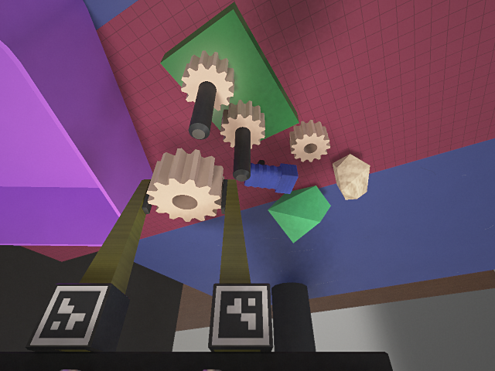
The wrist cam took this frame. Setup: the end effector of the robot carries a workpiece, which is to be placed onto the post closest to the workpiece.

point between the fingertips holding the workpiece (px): (190, 182)
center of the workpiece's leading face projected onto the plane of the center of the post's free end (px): (196, 145)
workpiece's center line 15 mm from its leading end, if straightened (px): (185, 200)

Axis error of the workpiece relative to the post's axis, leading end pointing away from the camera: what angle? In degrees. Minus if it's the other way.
0
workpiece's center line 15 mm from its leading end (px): (185, 200)
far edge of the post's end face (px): (197, 139)
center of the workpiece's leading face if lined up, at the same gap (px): (193, 162)

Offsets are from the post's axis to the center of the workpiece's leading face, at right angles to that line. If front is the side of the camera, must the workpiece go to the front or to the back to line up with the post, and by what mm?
To the front, 7.0 mm.

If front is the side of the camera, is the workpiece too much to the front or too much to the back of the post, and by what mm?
Too much to the back, 7.0 mm.
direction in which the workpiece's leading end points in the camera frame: [0.01, -0.76, 0.65]
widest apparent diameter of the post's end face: 13 px
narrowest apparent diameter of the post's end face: 10 px
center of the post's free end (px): (198, 134)
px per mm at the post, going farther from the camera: 1.6
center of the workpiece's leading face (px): (190, 173)
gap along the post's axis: 18.3 mm
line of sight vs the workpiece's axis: 49°
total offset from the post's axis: 7.0 mm
